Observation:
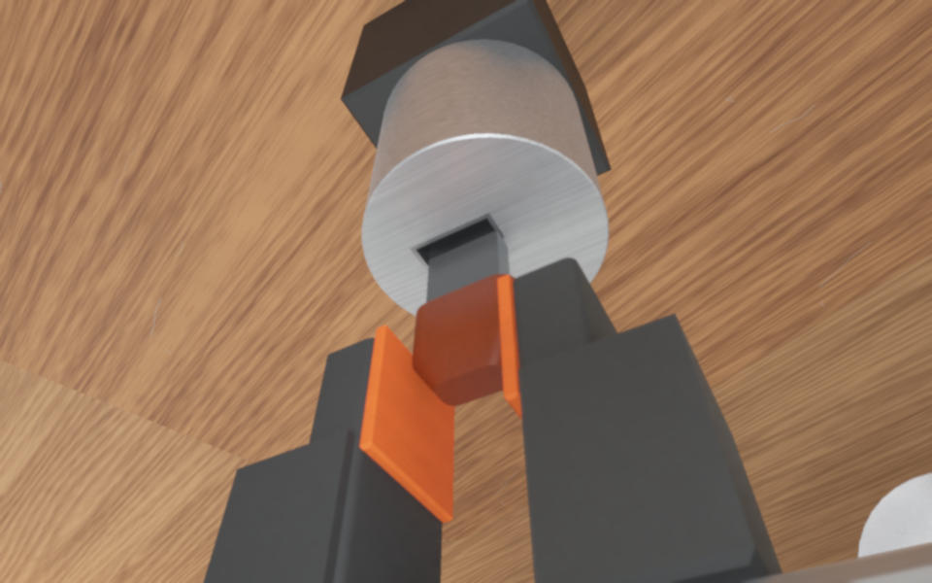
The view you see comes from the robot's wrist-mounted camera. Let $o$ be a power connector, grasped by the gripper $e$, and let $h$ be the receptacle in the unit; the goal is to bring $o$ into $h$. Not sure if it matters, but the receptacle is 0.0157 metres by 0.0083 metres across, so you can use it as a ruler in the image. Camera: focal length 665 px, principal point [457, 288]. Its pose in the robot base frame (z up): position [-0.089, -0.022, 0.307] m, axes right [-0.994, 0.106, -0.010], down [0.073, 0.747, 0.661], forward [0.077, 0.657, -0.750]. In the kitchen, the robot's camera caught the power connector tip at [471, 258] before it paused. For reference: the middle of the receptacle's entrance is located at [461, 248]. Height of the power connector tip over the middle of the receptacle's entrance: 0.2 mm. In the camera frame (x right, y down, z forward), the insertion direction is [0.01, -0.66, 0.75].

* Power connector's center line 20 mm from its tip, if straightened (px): [472, 330]
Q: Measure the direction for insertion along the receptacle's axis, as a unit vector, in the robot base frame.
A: [0.00, 0.00, -1.00]
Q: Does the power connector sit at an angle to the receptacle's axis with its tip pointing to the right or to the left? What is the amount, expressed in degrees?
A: 0.0 deg
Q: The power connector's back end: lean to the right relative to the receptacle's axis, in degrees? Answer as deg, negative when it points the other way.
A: 0.0
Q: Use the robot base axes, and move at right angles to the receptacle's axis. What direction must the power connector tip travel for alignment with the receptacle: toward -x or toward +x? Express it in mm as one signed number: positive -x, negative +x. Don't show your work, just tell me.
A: -1.8
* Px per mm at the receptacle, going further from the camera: 4.1
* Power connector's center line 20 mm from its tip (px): [472, 330]
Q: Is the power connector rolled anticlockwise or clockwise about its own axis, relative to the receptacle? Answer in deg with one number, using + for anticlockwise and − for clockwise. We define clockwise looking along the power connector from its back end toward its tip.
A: 0.0
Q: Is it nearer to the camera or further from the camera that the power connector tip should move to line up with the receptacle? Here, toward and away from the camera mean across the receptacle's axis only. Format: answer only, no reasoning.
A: Nearer
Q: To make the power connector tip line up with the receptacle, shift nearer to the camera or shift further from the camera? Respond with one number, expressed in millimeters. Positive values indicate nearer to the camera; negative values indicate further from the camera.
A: 2.2
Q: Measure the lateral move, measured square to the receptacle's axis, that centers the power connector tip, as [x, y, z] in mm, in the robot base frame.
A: [1.8, -2.3, 0.0]
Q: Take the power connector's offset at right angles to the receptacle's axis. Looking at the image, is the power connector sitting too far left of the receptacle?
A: No
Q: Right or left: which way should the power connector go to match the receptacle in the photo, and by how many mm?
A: Left, 2.1 mm
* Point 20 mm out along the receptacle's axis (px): [460, 320]
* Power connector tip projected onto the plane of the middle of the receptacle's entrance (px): [471, 257]
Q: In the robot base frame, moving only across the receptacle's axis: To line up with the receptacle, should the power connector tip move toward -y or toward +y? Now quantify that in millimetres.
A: -y, 2.3 mm
